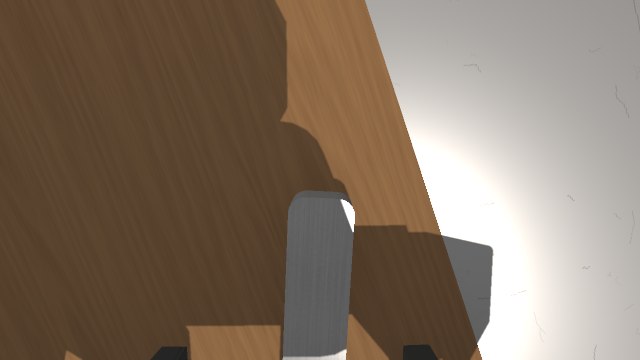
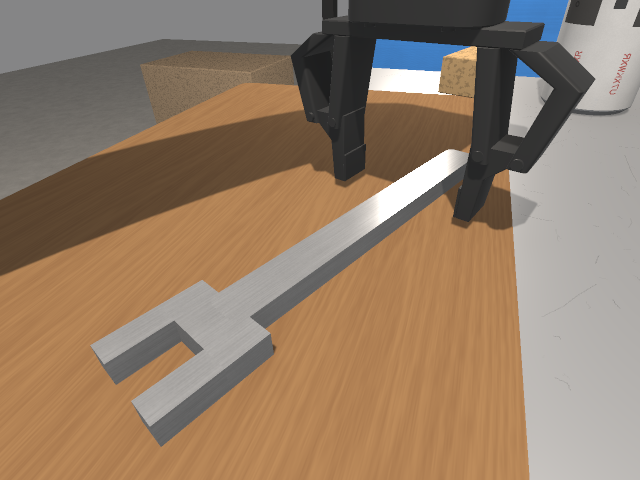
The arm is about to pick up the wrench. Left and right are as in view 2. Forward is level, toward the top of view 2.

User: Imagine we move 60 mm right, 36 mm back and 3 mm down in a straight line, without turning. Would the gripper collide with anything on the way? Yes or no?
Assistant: Yes
